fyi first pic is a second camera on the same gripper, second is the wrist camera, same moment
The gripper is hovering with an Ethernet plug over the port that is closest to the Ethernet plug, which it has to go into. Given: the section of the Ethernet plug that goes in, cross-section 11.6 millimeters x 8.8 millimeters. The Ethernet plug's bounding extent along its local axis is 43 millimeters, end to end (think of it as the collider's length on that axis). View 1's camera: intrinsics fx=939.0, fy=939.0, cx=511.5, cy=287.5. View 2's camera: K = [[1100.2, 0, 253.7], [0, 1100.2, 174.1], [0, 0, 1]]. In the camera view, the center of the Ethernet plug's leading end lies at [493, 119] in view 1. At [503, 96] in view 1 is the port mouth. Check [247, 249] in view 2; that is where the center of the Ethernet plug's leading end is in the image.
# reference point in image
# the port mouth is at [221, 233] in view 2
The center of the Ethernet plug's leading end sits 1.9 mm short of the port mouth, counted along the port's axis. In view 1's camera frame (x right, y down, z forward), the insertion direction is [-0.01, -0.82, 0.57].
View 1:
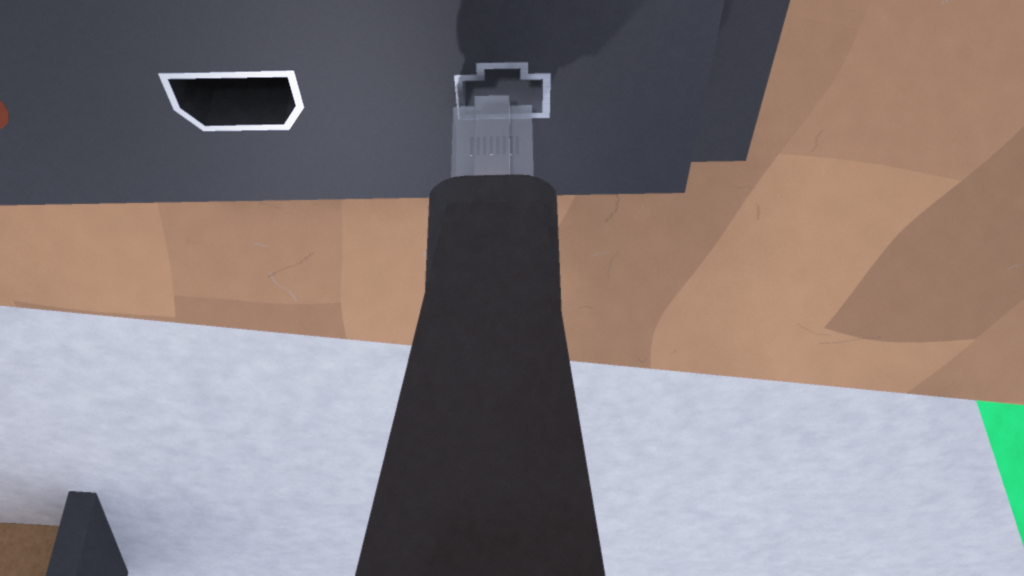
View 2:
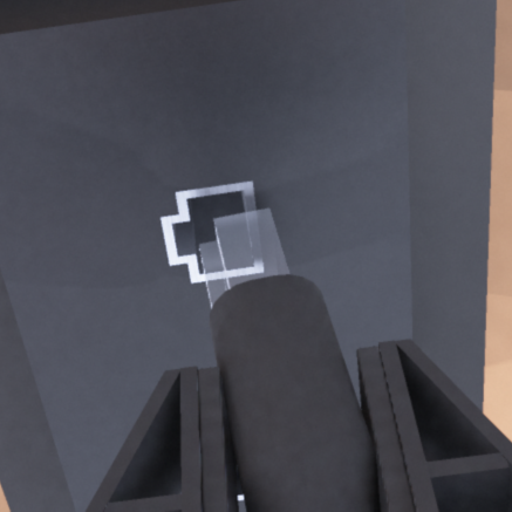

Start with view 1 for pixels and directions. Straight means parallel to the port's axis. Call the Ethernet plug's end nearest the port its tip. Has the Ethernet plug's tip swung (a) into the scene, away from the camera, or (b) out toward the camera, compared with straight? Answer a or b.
b
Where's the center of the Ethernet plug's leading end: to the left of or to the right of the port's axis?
Left
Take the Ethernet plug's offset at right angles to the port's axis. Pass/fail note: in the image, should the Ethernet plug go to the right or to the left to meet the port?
To the right
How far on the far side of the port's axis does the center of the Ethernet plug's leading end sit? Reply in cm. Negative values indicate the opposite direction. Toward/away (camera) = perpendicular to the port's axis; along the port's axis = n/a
+0.3
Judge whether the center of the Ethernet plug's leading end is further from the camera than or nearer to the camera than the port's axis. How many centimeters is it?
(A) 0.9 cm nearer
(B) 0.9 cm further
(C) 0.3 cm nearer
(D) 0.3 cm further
D
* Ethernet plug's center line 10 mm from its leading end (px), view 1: [493, 172]
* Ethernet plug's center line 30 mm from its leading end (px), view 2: [298, 442]
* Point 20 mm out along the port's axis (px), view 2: [237, 351]
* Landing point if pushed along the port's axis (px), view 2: [245, 239]
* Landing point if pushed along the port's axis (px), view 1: [493, 110]
